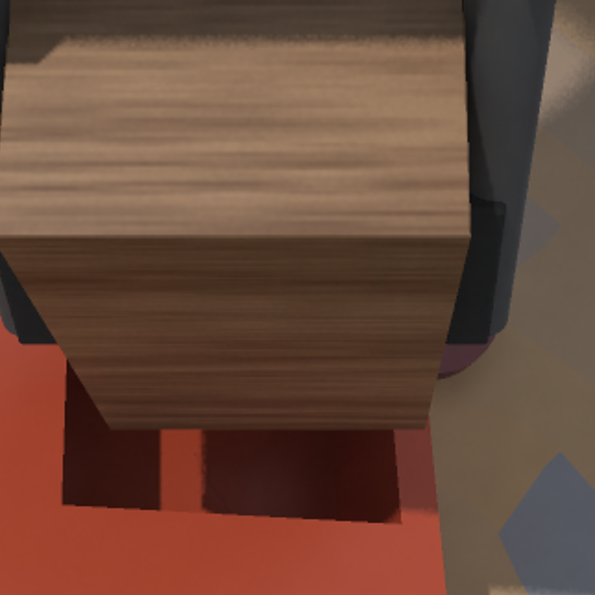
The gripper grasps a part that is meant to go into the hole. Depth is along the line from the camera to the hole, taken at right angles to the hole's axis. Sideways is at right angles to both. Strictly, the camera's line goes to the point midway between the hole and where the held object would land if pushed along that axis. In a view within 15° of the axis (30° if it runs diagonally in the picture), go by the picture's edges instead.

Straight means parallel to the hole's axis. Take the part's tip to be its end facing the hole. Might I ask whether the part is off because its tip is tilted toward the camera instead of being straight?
No

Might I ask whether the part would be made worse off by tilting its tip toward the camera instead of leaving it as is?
No

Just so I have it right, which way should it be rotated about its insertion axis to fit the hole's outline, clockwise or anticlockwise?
Anticlockwise

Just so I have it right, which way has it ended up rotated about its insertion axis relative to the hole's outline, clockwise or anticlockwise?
Clockwise

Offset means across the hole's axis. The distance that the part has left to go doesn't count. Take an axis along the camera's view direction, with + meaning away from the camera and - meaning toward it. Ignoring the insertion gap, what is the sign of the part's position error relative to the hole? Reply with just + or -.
+

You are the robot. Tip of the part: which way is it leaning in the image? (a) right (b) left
a

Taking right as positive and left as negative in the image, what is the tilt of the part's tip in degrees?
12°
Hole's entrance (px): [235, 410]
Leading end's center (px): [269, 336]
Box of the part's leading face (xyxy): [110, 246, 424, 429]
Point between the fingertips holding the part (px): [257, 274]
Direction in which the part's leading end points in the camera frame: [0.00, 0.27, 0.96]
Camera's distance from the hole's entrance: 18.4 cm
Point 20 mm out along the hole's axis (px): [270, 343]
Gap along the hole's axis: 8.7 mm
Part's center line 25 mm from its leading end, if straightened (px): [319, 238]
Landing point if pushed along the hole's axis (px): [254, 365]
